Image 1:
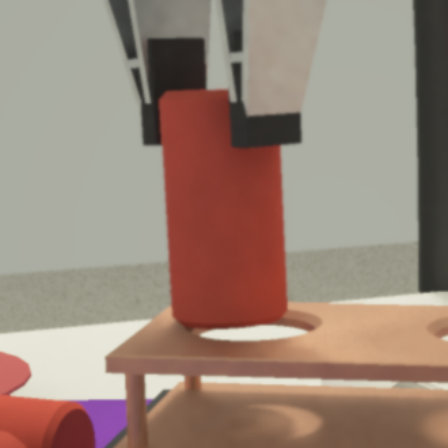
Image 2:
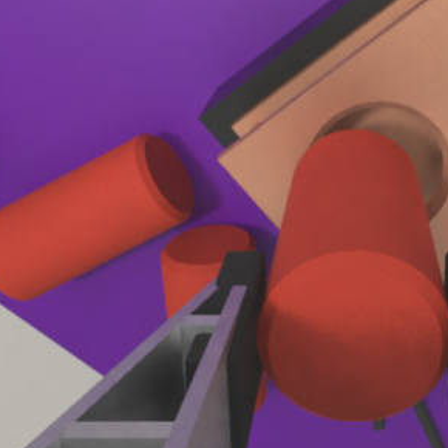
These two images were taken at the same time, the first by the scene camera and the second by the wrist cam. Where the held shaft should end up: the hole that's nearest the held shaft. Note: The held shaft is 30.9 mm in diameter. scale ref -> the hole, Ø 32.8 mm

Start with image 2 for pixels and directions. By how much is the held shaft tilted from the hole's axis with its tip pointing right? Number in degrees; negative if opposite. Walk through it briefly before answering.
Tip at (355,186)
50 mm back along its center line: (355,306)
If it were straight, that would be at (366,307)
The difference has a component of 11.1 px left
At about 5.9 px/mm, that's 11.1 / 5.9 = 1.9 mm
Its back end leans asin(1.9 / 50) = 2° that way, so its tip points right
So: 2
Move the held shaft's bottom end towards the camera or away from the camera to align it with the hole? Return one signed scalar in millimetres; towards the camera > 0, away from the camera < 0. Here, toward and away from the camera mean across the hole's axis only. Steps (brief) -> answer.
Image 2: tip at (355,186), hole at (379,173)
Image 1: tip at (230,319), hole at (253,323)
Let g be the gap along the axis, d the offset away from image 2's camera, and s the offset to the right in image 2
s ≈ -6.2 mm
In image 2 it looks 2.1 mm out along the axis: 0.39 g + 0.92 d + 0.04 s = 2.1
In image 1 it looks 1.2 mm out along the axis: 0.97 g - 0.17 d - 0.15 s = 1.2
Solving: g = 0.7 mm, d = 2.3 mm
So: 2.3
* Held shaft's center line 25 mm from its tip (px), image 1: (225,226)
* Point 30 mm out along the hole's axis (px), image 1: (250,211)
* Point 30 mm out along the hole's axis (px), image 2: (390,232)
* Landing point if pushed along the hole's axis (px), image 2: (355,185)
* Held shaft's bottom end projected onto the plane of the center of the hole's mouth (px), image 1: (230,321)
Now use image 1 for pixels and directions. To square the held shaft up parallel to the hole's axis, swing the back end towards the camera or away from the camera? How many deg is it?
2° towards
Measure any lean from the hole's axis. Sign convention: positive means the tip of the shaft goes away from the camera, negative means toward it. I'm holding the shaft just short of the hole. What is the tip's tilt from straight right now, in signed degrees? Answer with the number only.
-2
